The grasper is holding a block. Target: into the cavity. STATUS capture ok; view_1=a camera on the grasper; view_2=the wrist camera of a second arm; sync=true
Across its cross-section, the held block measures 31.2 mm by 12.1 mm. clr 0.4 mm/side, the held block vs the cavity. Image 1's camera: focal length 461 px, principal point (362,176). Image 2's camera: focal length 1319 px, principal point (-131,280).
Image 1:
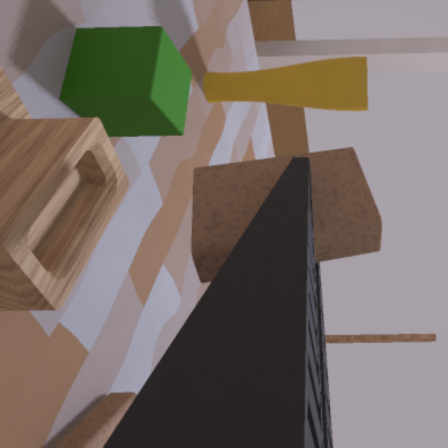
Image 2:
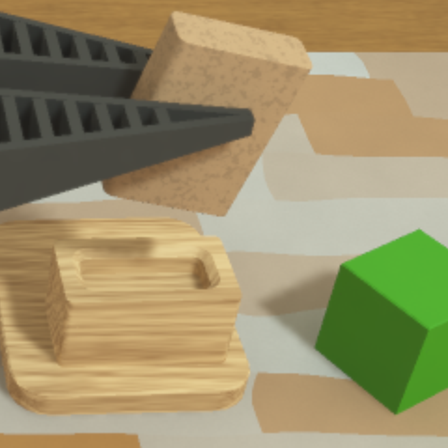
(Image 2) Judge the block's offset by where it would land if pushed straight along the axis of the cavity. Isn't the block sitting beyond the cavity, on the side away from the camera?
No
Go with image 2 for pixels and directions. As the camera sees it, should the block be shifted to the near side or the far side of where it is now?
the far side
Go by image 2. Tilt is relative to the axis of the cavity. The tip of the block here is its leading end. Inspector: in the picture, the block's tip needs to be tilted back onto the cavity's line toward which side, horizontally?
Right
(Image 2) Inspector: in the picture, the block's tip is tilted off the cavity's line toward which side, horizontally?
Left
